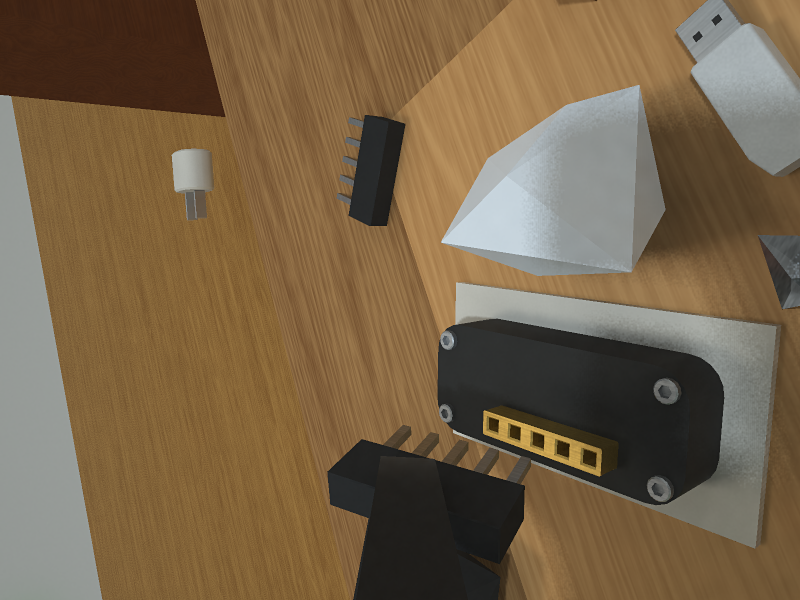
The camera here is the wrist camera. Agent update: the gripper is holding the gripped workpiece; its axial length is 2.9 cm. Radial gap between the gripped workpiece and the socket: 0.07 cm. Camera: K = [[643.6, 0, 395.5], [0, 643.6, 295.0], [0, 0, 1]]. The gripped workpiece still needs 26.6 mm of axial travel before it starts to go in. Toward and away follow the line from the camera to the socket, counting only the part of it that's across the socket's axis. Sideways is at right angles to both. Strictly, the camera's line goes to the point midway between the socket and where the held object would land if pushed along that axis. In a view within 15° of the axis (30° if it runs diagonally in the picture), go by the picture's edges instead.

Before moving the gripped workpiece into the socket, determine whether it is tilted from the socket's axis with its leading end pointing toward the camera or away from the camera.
Away

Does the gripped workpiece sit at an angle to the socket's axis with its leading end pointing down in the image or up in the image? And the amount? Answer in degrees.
20° up

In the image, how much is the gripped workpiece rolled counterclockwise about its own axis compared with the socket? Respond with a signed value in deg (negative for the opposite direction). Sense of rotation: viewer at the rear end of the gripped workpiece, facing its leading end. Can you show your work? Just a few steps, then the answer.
Across its leading end, its midline runs from (403, 428) to (530, 462)
Matched to the socket, that would run from (403, 434) to (530, 456)
So it's rolled about 6° clockwise
Answer: -6
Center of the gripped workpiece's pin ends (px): (463, 444)
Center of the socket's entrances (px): (537, 440)
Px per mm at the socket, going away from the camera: 2.8
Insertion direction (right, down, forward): [0.76, -0.09, 0.64]
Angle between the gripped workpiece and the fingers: 30°
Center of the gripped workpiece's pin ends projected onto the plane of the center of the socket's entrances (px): (530, 422)
